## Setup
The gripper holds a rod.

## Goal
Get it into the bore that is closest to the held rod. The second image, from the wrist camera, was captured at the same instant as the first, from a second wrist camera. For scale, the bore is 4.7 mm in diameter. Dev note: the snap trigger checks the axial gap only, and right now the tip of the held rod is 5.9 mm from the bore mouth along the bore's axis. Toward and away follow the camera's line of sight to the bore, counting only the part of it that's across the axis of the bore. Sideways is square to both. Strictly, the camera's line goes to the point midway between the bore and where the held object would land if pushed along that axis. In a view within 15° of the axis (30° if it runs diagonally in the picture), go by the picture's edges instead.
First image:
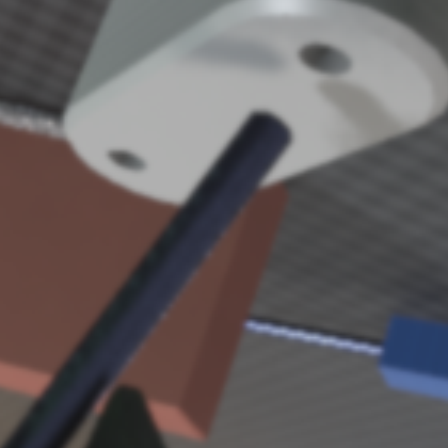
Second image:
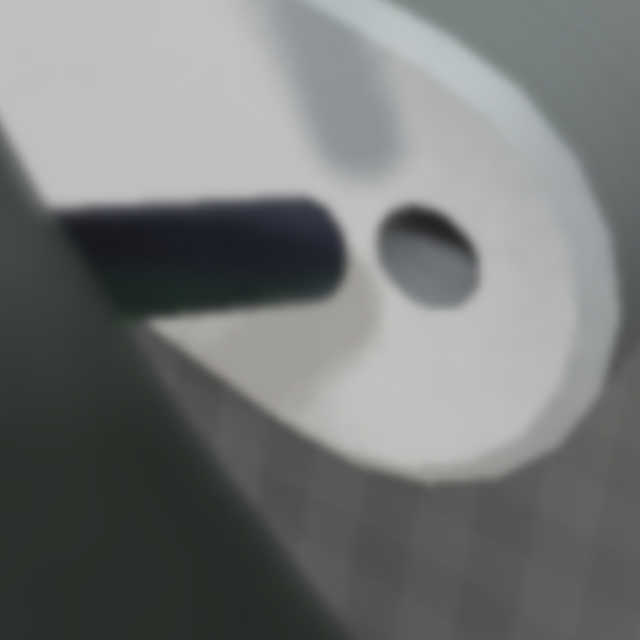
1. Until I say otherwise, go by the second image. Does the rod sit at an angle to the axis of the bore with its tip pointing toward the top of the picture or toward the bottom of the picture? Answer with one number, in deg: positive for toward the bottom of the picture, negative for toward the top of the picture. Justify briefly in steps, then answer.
Tip at (311, 248)
10 mm back along its center line: (157, 259)
If it were straight, that would be at (195, 344)
The difference has a component of 88.9 px toward the top of the picture
At about 27.99 px/mm, that's 88.9 / 27.99 = 3.2 mm
Its back end leans asin(3.2 / 10) = 19° that way, so its tip points toward the bottom of the picture
Answer: 19
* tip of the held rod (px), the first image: (275, 121)
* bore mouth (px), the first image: (325, 59)
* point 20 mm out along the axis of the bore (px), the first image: (255, 265)
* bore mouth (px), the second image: (427, 257)
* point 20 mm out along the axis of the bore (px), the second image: (204, 462)
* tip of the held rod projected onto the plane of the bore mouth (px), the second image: (371, 198)
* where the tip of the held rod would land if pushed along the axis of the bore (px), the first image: (295, 64)
